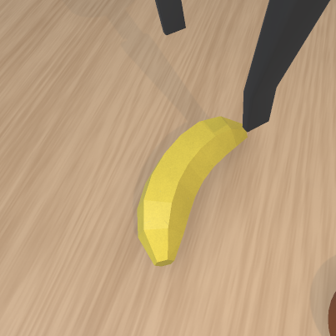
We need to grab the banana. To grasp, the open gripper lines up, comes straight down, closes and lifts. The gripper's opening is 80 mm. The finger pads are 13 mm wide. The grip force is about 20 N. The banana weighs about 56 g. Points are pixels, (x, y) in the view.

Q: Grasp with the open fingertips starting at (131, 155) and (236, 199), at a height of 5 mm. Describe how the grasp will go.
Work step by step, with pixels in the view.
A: Way in: clear.
The fingers overlap it by 24 mm from their tips.
Width at the pads: 32 mm
Once gripped, the pads press on it head-on.
Weight: about 56 g
Center of mass: (186, 174), 4 mm horizontally from the middle of where it's gripped
The pads can hold that.
Answer: It's held firmly, and lifts cleanly.
